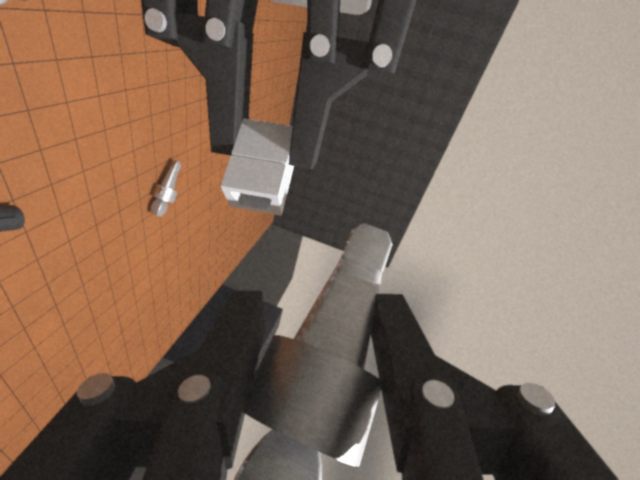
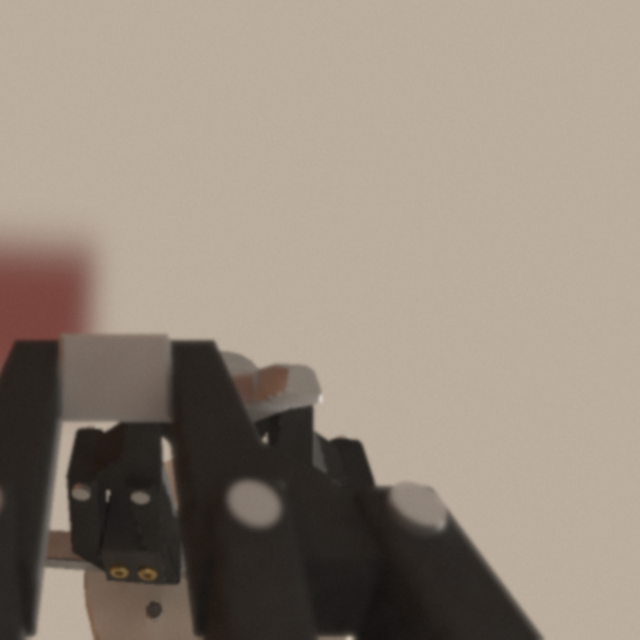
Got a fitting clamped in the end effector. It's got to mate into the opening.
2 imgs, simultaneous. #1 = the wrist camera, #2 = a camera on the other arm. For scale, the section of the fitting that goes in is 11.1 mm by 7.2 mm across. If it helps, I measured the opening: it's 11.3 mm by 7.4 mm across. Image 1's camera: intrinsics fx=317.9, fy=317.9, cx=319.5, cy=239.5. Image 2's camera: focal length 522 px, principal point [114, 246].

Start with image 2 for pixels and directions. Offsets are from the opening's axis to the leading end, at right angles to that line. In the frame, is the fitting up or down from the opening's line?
It's up from the line in the frame.

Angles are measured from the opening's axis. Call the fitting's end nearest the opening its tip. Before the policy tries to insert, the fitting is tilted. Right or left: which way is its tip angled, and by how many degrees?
Right, 13 degrees

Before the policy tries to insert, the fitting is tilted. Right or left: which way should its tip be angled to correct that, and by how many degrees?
Left, 13 degrees

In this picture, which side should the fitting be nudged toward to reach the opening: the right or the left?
It should be nudged toward the left.

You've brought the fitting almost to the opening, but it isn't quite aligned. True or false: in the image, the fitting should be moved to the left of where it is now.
True

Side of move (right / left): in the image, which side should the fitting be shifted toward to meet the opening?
Left

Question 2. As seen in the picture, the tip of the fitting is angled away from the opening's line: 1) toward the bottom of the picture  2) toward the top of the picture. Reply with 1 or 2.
2
